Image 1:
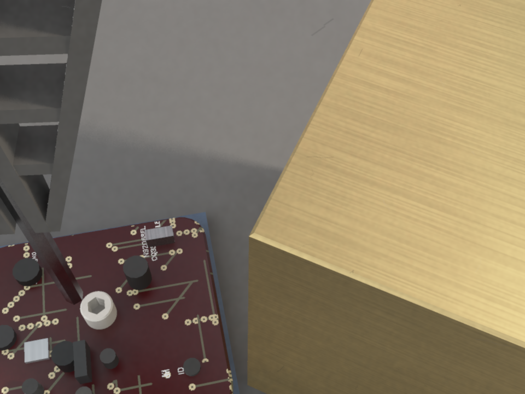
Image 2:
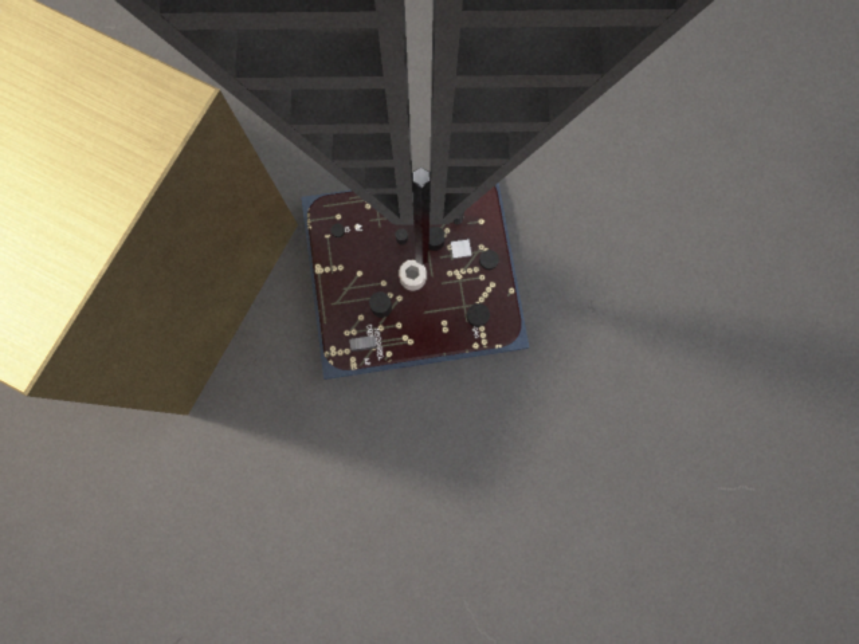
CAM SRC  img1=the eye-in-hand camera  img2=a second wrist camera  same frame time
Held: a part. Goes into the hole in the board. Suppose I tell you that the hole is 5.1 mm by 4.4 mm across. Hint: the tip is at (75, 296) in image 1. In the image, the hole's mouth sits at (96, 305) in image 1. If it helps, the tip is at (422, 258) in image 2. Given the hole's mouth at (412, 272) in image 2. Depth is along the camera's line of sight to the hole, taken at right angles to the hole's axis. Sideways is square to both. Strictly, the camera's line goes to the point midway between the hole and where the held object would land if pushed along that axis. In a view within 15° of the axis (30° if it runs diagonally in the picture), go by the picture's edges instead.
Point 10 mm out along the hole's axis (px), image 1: (88, 290)
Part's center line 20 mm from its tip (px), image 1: (54, 262)
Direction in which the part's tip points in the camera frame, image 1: [-0.03, 0.52, 0.85]
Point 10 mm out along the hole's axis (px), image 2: (411, 263)
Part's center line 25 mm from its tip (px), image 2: (421, 231)
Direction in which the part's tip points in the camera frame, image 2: [-0.01, 0.19, 0.98]
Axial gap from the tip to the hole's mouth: 10 mm
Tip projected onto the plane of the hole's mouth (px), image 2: (422, 267)
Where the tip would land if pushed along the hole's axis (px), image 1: (83, 311)
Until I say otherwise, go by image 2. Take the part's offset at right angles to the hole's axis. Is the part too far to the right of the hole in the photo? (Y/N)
Y
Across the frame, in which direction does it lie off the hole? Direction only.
right
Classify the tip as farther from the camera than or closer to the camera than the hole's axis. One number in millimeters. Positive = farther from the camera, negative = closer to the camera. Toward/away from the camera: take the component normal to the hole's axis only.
1
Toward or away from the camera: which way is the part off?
Away from the camera
